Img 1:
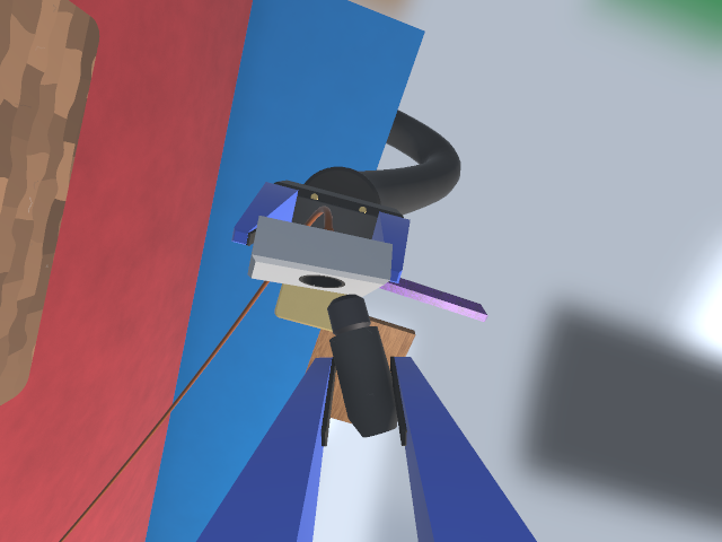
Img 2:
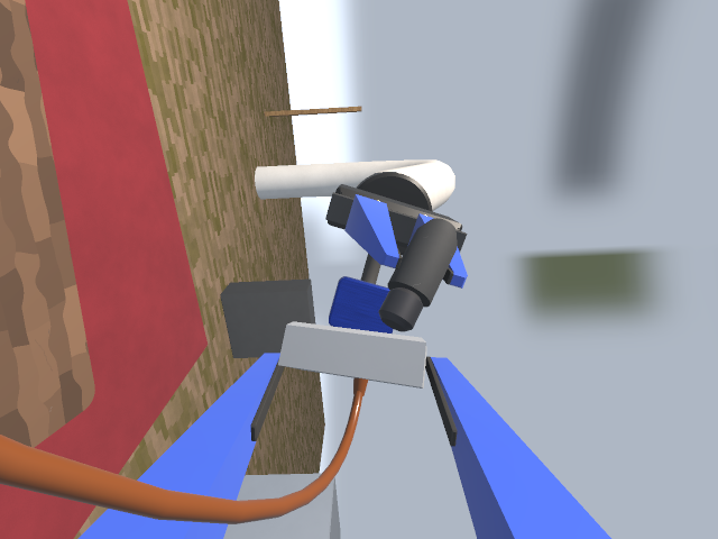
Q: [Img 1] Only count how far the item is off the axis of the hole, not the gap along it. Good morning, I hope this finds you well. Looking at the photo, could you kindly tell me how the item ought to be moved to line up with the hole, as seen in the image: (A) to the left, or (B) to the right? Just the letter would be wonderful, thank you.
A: A
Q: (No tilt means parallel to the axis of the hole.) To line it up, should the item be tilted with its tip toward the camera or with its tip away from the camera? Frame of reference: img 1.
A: Tilt it 4° with its tip toward the camera.
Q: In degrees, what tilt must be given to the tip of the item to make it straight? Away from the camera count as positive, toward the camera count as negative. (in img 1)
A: -4°
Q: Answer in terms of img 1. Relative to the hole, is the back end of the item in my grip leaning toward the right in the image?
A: Yes
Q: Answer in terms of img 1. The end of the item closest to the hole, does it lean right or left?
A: It leans left.
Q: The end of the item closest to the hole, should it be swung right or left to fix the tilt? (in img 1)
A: It should be swung right.
